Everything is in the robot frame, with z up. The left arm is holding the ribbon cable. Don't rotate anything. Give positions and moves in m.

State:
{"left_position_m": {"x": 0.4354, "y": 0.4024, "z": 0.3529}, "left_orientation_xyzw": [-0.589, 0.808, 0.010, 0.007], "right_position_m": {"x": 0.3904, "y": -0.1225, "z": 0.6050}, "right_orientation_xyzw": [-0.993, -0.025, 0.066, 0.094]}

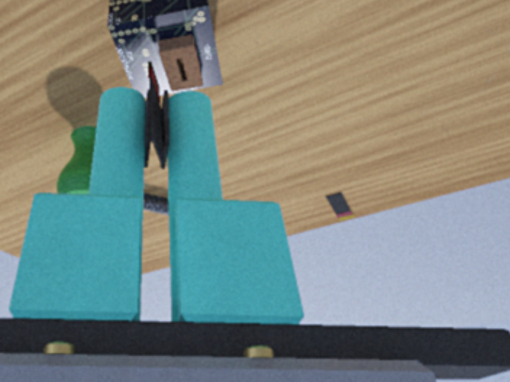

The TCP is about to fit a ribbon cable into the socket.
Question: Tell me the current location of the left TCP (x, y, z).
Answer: {"x": 0.4354, "y": 0.4024, "z": 0.3529}
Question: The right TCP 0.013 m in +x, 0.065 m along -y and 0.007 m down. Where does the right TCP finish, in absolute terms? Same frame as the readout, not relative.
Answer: {"x": 0.4034, "y": -0.1875, "z": 0.5980}
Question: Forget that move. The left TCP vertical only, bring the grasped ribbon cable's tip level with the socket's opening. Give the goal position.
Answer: {"x": 0.4354, "y": 0.4024, "z": 0.3503}
